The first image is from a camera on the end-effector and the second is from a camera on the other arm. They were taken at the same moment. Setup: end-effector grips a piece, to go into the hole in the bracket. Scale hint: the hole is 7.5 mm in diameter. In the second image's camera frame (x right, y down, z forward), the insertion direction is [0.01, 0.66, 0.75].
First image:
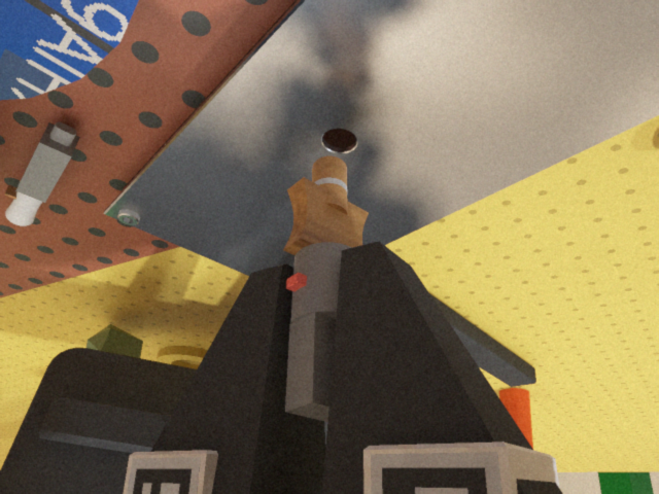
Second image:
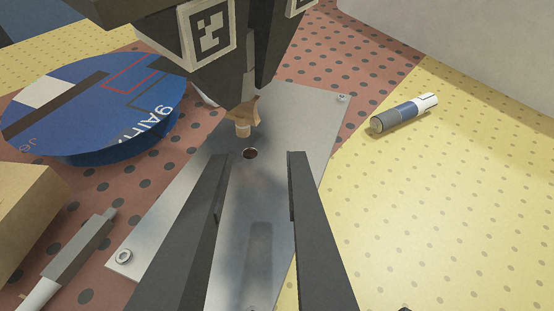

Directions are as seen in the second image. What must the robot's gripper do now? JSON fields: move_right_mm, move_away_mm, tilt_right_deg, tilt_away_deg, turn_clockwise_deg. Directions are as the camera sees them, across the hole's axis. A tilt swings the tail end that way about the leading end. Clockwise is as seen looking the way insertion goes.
{"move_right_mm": 1.8, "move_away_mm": -3.7, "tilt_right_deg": -4, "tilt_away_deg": -3, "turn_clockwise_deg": 0}
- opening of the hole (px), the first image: x=339, y=141
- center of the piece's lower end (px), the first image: x=329, y=167
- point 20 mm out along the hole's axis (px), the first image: x=331, y=219
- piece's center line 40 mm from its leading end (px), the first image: x=326, y=361
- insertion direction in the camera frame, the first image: [0.09, -0.86, 0.51]
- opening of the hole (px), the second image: x=250, y=153
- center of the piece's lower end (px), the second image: x=243, y=133
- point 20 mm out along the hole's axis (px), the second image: x=245, y=122
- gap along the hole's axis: 10 mm
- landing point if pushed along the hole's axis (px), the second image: x=245, y=148
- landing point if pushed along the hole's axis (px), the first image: x=333, y=128
